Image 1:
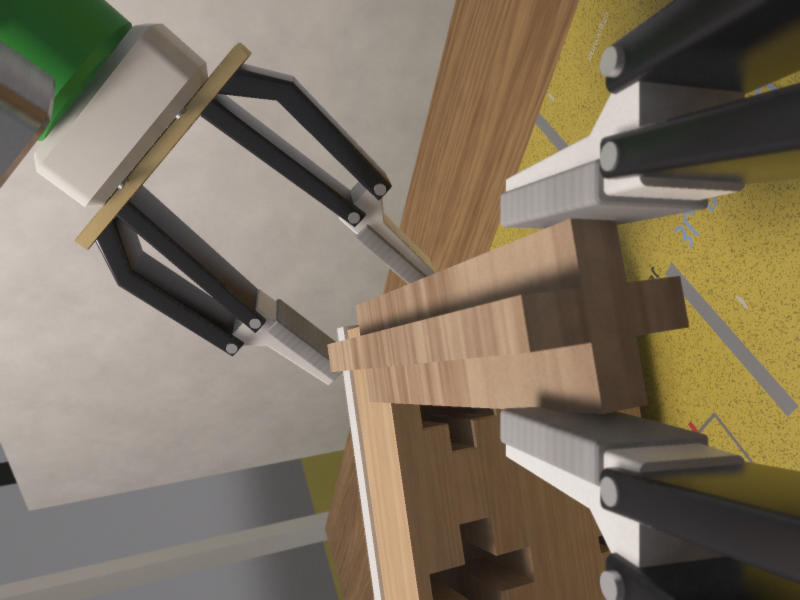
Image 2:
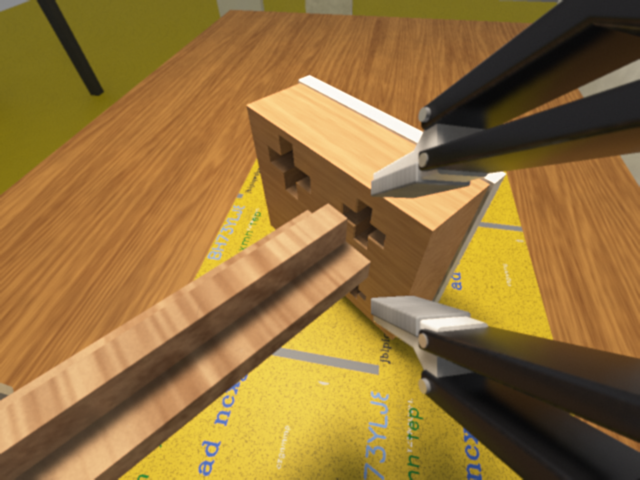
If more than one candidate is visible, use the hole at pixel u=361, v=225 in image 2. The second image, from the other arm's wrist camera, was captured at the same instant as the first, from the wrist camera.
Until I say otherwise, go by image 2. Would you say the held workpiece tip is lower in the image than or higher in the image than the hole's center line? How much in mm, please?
0 mm
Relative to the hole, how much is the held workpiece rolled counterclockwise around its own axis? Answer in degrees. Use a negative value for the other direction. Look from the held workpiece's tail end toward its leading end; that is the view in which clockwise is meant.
0
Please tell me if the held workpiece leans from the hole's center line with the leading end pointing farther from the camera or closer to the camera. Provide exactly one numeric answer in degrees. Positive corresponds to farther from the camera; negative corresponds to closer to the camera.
0
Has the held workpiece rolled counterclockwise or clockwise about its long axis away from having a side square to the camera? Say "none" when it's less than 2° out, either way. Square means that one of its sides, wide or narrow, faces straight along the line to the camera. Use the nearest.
Counterclockwise
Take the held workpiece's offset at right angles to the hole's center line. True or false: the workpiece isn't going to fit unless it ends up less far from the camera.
False
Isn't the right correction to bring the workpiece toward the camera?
No
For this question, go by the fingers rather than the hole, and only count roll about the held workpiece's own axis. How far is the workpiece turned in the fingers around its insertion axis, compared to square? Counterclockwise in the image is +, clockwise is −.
6°
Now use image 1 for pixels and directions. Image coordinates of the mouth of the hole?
(458, 409)
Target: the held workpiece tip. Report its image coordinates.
(375, 351)
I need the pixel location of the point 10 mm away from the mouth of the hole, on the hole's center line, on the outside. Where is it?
(466, 409)
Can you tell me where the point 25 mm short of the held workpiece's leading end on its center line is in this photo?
(397, 347)
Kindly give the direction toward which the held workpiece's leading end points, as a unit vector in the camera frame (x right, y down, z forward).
[-0.34, 0.12, 0.93]
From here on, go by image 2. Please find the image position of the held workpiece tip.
(336, 242)
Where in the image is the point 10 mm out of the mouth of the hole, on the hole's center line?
(351, 232)
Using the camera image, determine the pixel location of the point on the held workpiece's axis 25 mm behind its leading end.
(291, 274)
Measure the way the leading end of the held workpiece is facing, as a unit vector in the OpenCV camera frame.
[0.75, -0.52, 0.41]
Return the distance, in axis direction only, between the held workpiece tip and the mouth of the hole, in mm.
57
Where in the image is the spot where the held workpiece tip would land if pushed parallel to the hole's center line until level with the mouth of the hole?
(419, 184)
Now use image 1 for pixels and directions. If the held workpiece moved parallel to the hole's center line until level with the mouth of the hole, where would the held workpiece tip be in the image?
(338, 357)
